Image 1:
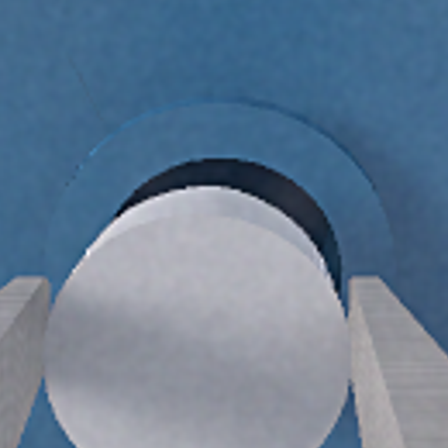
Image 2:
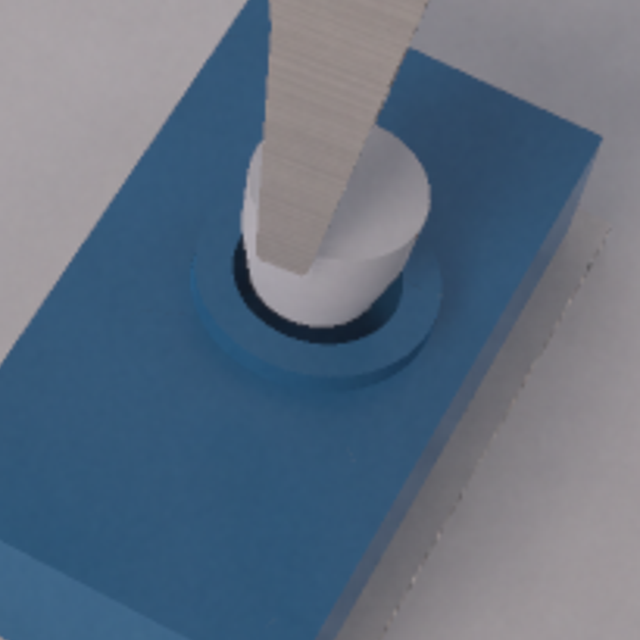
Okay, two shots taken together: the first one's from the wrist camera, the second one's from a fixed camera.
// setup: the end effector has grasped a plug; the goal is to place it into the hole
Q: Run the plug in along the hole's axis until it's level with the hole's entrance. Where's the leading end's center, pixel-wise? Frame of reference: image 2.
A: [312, 278]
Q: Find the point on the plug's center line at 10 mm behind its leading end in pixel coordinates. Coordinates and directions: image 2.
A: [324, 236]
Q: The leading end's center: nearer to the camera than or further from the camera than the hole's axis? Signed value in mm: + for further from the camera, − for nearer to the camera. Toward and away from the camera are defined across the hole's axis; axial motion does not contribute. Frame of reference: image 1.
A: -0.4
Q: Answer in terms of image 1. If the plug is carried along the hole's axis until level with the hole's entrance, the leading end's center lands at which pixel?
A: [210, 271]
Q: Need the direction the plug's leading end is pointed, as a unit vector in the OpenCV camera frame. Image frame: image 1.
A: [-0.05, -0.22, 0.97]
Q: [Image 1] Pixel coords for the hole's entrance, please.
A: [221, 275]
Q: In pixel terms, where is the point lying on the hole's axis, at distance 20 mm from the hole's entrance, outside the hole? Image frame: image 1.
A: [214, 346]
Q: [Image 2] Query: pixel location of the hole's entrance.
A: [317, 273]
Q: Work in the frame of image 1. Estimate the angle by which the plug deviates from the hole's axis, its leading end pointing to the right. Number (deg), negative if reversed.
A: 0
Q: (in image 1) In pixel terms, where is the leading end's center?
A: [209, 275]
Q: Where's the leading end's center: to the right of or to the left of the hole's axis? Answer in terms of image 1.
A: Left
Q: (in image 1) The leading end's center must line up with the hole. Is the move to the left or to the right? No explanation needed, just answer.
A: Right
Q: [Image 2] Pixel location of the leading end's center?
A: [313, 272]
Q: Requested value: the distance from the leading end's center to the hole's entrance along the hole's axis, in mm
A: 1.4 mm
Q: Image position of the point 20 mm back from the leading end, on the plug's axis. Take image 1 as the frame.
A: [200, 348]
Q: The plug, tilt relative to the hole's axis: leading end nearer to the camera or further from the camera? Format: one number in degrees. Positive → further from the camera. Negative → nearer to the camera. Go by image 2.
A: 0
